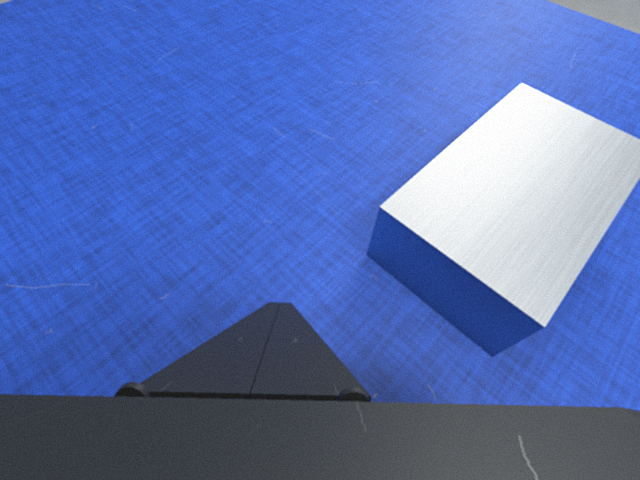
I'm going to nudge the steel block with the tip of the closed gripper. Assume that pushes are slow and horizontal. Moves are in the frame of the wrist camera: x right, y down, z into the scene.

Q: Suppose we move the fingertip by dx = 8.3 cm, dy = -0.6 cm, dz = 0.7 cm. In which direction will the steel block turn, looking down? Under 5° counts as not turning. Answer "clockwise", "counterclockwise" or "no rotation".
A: counterclockwise

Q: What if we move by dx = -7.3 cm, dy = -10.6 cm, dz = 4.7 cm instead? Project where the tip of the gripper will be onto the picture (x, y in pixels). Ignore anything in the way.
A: [135, 65]
